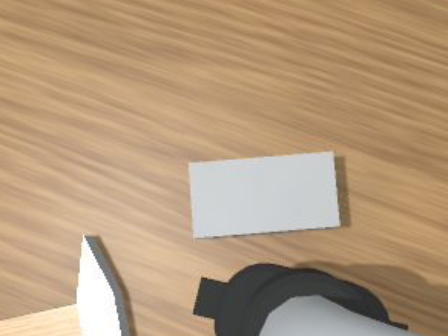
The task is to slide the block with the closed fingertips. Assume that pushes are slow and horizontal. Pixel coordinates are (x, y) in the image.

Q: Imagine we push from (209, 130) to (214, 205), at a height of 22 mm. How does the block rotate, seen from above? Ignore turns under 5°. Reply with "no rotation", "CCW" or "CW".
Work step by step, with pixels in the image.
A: In the image, it goes mostly down.
The center of mass is at (264, 196).
The push's line passes left of the center of mass.
Pushing down, left of the center of mass, turns it counterclockwise.
Answer: CCW
